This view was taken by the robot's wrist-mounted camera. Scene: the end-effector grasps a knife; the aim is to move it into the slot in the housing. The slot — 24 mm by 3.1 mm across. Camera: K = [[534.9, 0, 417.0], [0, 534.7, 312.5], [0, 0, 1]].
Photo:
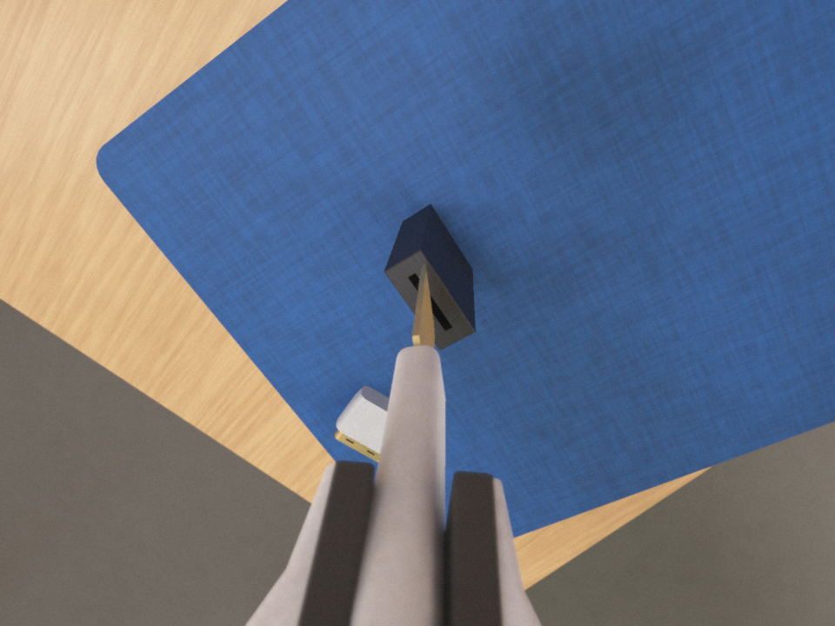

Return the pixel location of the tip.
(428, 295)
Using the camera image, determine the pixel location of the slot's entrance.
(430, 302)
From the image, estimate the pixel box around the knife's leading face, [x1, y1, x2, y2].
[423, 264, 433, 324]
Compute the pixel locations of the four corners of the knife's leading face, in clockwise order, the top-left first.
(423, 264), (425, 264), (433, 324), (431, 324)
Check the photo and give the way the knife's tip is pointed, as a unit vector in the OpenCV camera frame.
[0.05, -0.42, 0.91]
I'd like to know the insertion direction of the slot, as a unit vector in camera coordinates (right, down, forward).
[0.08, -0.43, 0.90]
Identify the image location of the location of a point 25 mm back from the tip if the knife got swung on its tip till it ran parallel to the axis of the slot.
(423, 329)
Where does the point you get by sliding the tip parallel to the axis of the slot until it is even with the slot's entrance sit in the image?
(429, 289)
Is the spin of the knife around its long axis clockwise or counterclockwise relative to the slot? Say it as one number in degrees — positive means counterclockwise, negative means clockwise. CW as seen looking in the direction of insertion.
-25
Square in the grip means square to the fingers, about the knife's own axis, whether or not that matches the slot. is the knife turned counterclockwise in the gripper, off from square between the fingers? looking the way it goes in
yes
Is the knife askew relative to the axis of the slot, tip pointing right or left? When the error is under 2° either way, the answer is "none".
none
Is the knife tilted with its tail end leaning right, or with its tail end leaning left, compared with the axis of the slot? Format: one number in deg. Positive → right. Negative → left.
1
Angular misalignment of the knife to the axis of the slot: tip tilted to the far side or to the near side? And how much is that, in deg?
far side, 1°
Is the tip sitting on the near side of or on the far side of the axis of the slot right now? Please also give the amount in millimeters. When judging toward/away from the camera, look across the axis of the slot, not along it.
near side, 4.8 mm
